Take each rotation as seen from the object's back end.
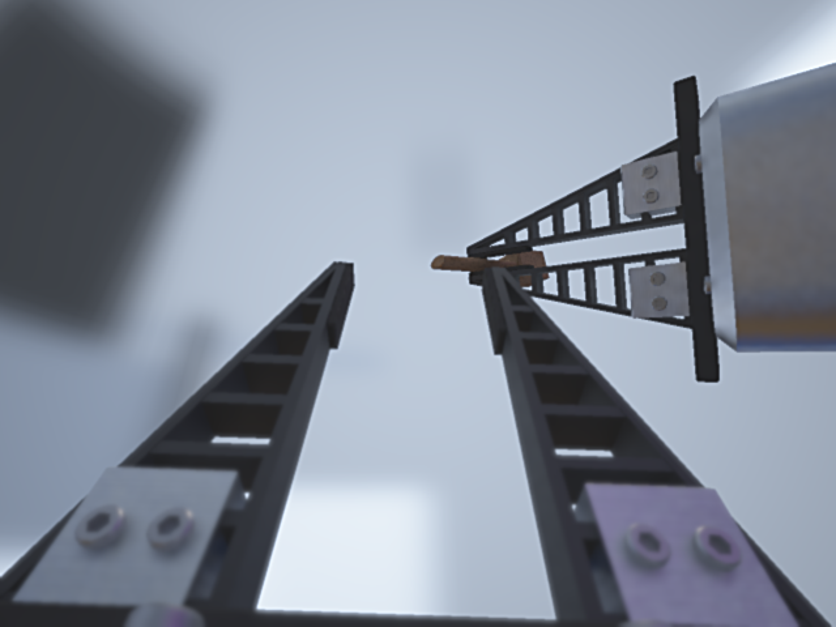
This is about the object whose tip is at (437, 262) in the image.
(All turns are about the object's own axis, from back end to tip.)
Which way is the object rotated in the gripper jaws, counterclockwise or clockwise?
Clockwise
